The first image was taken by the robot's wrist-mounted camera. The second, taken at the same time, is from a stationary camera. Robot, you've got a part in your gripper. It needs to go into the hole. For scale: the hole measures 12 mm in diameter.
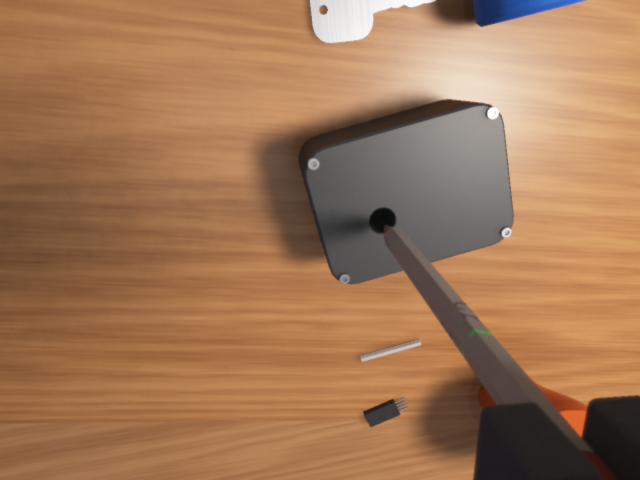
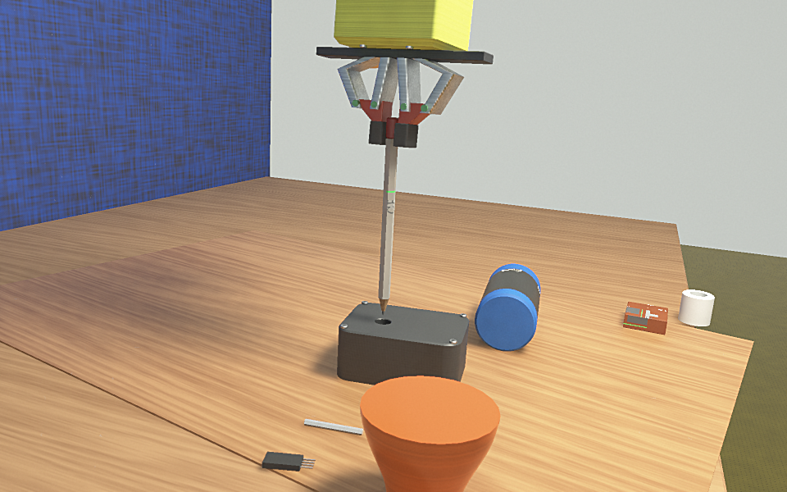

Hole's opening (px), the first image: (382, 220)
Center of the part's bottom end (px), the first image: (385, 226)
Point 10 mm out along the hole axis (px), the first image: (388, 228)
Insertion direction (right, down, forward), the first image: [-0.11, -0.34, 0.93]
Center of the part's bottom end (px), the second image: (383, 314)
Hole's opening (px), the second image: (383, 321)
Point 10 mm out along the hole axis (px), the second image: (383, 308)
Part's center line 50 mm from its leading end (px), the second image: (386, 249)
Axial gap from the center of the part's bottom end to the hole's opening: 5.3 mm
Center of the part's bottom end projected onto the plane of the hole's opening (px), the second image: (382, 321)
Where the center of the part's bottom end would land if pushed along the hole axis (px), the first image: (382, 222)
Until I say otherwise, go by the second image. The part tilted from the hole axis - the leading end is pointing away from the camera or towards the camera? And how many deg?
0°
